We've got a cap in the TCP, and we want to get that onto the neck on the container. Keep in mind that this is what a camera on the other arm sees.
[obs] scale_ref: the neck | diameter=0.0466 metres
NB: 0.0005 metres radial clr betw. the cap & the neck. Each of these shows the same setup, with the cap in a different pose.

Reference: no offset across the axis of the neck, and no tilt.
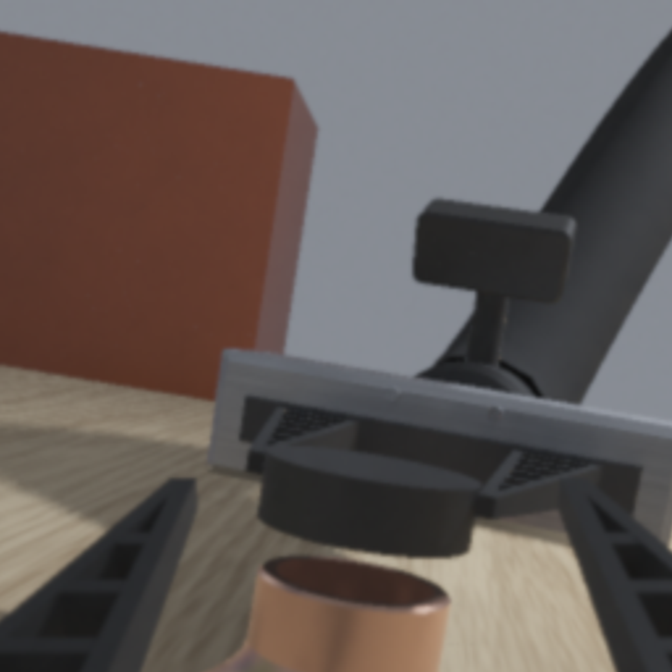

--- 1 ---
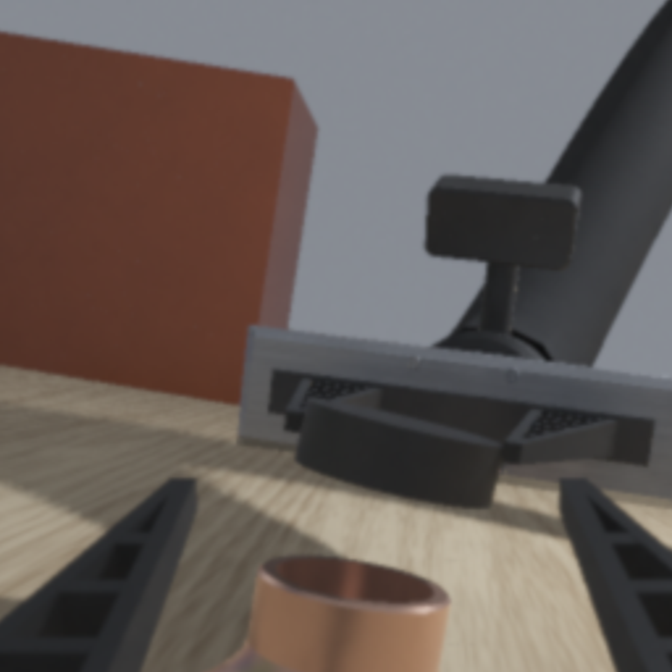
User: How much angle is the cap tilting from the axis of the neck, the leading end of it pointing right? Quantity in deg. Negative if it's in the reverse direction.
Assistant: -4
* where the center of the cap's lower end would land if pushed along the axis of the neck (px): [378, 567]
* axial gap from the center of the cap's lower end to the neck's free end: 22 mm

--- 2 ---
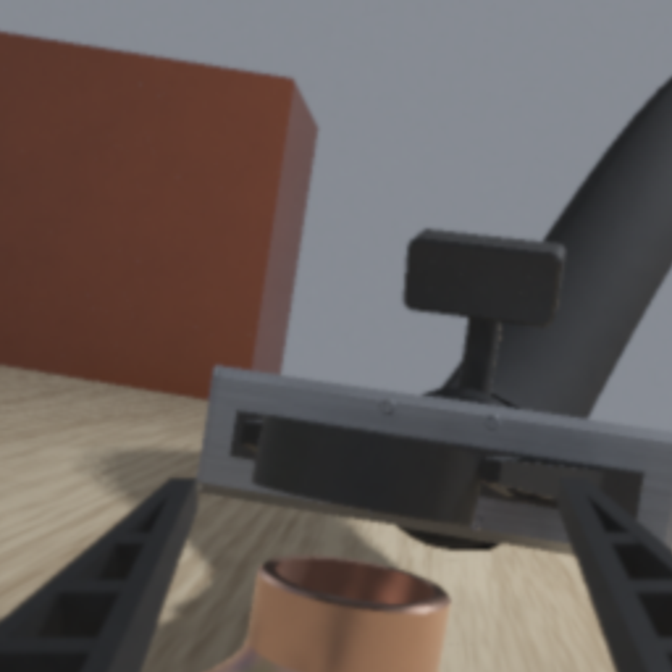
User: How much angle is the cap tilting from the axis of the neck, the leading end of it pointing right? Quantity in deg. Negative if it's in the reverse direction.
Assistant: -2
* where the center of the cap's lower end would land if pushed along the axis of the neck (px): [348, 587]
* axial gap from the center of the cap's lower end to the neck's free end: 20 mm

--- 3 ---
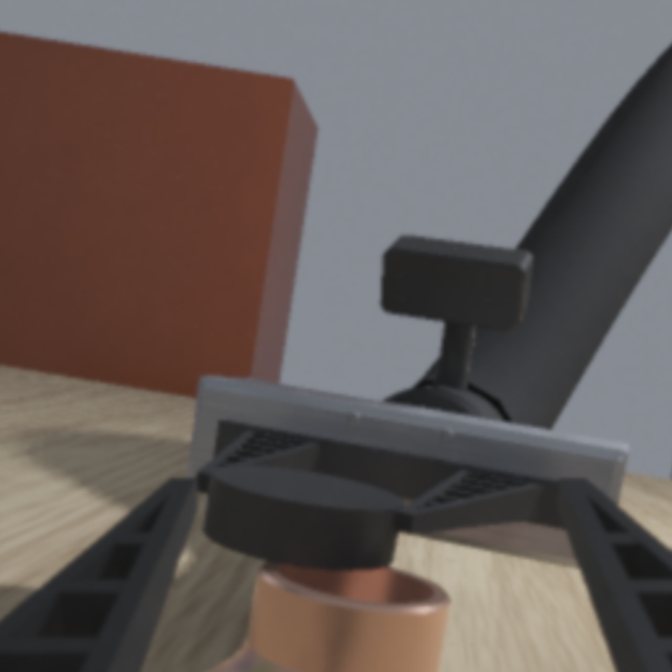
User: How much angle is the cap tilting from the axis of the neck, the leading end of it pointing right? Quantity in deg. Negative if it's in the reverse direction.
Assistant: 0
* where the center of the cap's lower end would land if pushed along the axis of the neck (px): [298, 546]
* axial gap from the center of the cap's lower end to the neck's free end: 1 mm

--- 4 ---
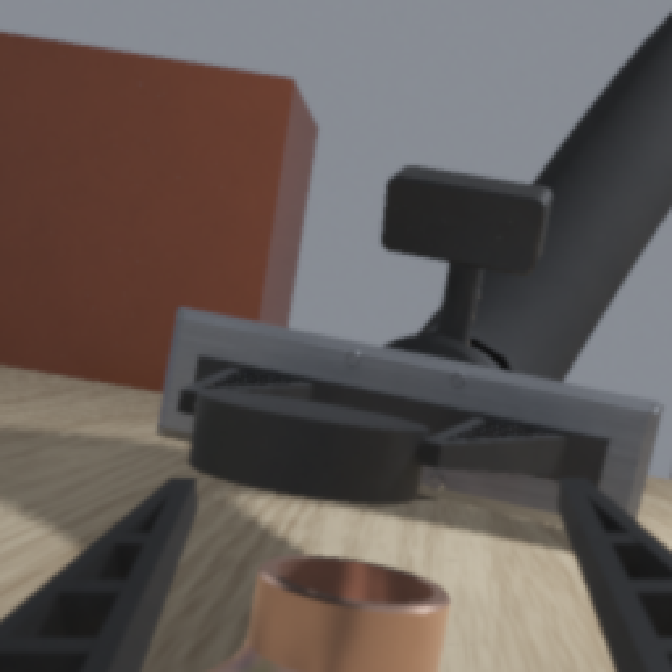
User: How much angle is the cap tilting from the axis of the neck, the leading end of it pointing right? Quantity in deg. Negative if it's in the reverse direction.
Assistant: 0
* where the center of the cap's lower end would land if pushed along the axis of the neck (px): [287, 582]
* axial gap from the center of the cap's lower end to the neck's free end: 24 mm

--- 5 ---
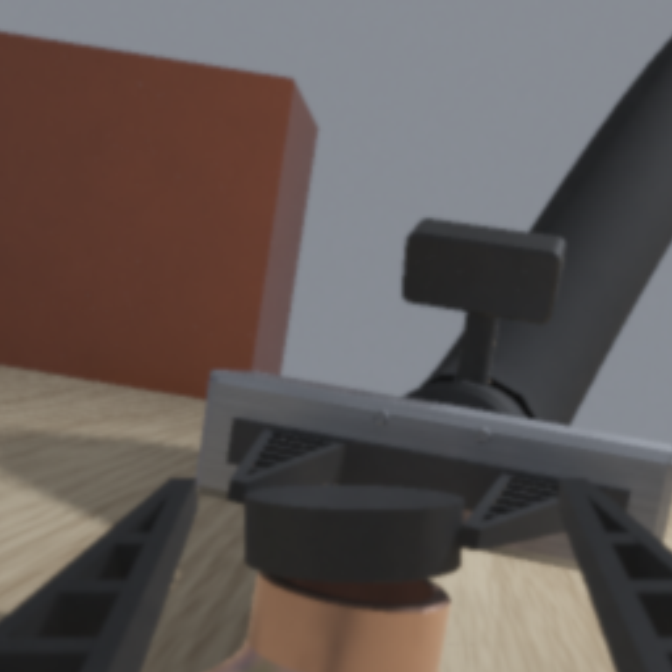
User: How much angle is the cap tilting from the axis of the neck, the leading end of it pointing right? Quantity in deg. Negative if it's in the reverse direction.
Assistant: +8
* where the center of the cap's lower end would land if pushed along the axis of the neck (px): [349, 580]
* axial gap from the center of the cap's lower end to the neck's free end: 5 mm

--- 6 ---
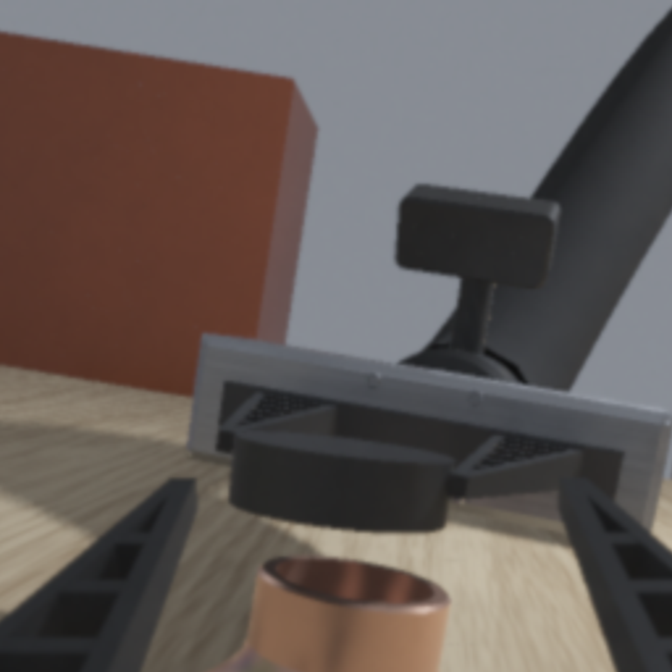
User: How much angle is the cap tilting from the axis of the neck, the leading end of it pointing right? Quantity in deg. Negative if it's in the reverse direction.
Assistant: +2
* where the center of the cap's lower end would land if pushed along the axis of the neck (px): [326, 577]
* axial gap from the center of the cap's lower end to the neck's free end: 16 mm

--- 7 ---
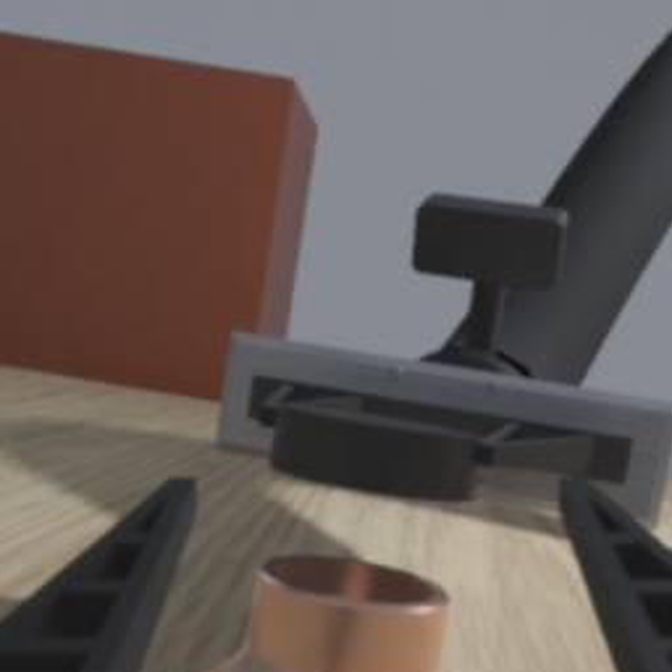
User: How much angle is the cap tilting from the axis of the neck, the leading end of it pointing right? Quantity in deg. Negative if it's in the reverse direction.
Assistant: 0
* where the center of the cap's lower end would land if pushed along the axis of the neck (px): [356, 564]
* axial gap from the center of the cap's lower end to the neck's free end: 21 mm
